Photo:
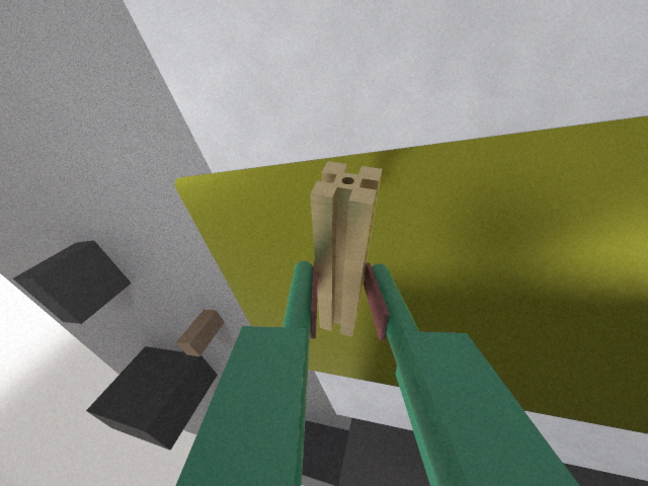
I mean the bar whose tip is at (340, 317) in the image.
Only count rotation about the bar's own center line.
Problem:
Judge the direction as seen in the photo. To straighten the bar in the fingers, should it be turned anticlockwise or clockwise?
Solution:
anticlockwise
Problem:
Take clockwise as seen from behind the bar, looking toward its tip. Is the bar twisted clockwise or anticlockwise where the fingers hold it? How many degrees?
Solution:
16° clockwise
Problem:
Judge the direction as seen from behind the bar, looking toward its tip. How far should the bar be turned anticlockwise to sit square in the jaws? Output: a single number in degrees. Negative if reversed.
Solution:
16
